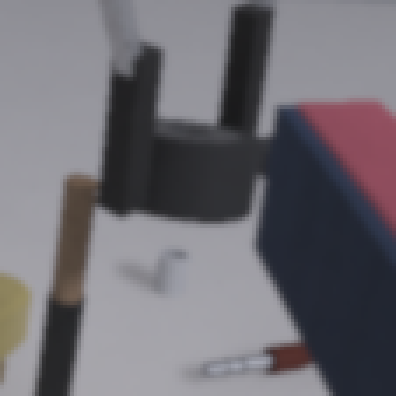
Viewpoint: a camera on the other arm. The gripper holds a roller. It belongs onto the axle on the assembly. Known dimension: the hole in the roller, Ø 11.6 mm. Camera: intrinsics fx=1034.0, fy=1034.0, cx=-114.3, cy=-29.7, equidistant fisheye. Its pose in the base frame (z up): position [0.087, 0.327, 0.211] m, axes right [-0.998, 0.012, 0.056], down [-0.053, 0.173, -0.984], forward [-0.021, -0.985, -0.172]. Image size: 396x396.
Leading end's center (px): (178, 205)
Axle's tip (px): (81, 180)
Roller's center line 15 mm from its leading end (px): (187, 149)
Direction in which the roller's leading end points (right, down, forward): [-0.11, 0.99, 0.03]
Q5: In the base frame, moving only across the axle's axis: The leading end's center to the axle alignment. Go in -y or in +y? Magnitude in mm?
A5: Hard to tell from this view: probably between 33 mm -y and 23 mm -y. A closer look or another angle would help.
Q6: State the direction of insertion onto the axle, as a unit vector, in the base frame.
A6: [0.00, 0.00, -1.00]
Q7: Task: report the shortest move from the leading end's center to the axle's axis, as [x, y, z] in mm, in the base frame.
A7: [21.3, -25.0, 0.0]
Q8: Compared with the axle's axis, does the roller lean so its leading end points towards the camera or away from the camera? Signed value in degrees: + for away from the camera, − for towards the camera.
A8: -9
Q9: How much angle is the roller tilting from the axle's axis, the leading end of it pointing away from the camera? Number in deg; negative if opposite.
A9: -9
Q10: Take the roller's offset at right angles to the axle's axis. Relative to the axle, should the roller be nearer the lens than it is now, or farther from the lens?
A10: Farther
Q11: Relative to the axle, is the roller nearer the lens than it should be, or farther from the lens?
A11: Nearer
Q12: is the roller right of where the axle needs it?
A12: yes
